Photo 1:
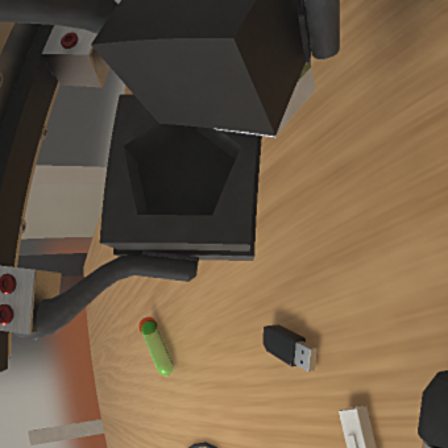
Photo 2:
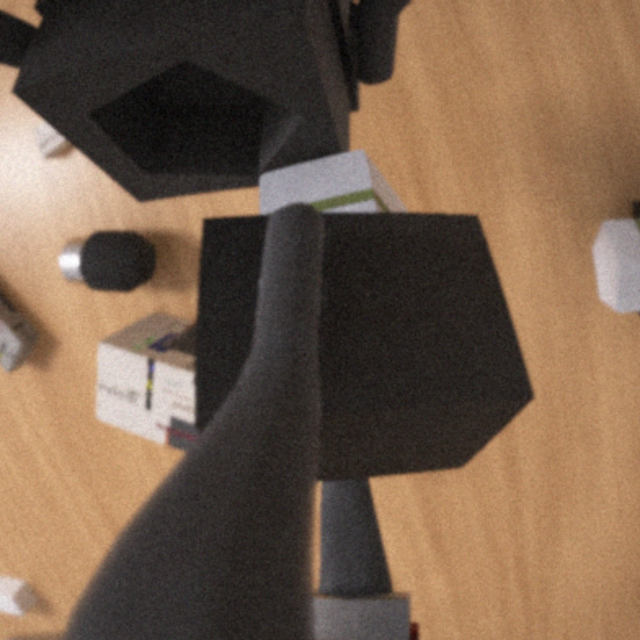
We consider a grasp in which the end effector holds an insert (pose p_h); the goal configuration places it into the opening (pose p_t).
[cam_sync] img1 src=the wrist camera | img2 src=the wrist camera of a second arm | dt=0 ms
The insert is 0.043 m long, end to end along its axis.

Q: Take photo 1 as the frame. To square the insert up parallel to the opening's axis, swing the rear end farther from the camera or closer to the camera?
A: Closer
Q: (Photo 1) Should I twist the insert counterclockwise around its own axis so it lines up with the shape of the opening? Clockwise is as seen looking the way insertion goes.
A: Yes
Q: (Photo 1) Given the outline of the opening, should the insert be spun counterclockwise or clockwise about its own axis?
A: Counterclockwise
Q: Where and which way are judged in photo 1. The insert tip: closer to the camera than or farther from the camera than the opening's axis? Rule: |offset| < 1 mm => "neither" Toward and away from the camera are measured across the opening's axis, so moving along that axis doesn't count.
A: Farther
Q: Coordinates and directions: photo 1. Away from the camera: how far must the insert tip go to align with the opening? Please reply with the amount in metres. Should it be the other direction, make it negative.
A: -0.0124
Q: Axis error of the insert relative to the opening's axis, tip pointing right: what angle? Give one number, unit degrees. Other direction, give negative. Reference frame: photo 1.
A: 15.2
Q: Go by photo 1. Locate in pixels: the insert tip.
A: [260, 98]
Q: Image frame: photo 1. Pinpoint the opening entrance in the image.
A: [179, 163]
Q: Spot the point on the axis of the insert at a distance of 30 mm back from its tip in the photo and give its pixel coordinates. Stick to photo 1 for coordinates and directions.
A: [225, 15]
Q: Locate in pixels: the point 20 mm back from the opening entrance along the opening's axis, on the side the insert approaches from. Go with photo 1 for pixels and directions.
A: [165, 135]
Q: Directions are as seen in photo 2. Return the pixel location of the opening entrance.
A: [195, 132]
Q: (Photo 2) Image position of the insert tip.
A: [328, 206]
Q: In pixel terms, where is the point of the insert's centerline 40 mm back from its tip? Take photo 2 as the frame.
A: [356, 427]
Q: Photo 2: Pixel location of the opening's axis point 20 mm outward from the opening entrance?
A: [178, 255]
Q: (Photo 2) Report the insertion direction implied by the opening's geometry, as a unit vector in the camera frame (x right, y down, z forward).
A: [0.00, -1.00, 0.09]
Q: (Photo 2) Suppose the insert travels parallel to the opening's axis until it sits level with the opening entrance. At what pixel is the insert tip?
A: [329, 181]
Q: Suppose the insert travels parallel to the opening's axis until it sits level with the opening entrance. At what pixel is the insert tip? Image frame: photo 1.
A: [259, 106]
